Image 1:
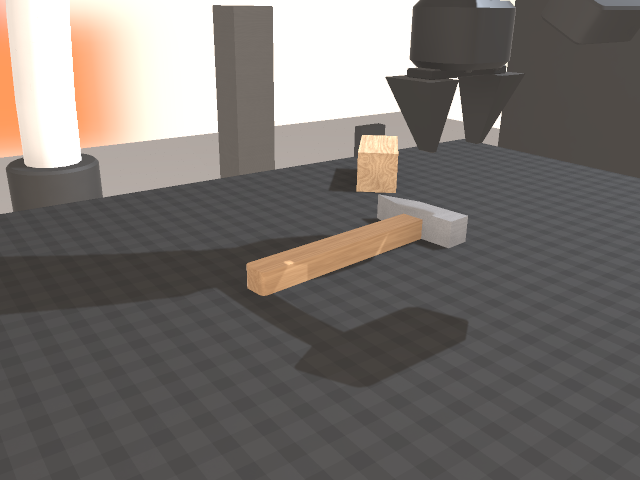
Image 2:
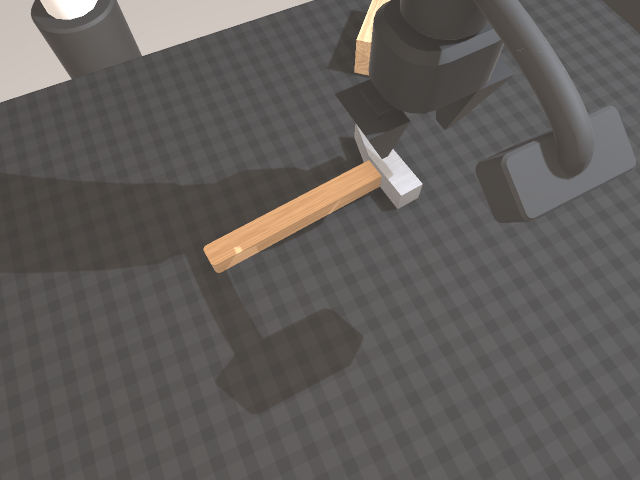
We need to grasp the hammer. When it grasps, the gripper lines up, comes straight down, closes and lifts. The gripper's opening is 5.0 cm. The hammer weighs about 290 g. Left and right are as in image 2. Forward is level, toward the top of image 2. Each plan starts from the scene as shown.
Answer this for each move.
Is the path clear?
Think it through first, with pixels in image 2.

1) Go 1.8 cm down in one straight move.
Path of the gripper's tip: (412, 137) to (408, 152)
Height above the table: 7.7 cm to 5.9 cm
Nothing is in the way.
Answer: Yes.

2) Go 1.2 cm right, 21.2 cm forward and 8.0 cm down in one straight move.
Path of the gripper's tip: (412, 137) to (393, 30)
Height above the table: 7.7 cm to -0.4 cm
After 15.5 cm, a finger hits the wooden block at (372, 42).
Answer: No.

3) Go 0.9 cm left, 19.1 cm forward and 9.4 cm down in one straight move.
Path of the gripper's tip: (412, 137) to (374, 54)
Height above the table: 7.7 cm to -1.7 cm
After 14.3 cm, a finger hits the wooden block at (401, 35).
Answer: No.

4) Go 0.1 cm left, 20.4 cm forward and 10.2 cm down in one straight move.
Path of the gripper's tip: (412, 137) to (380, 52)
Height above the table: 7.7 cm to -2.5 cm
After 15.8 cm, a finger hits the wooden block at (405, 24).
Answer: No.
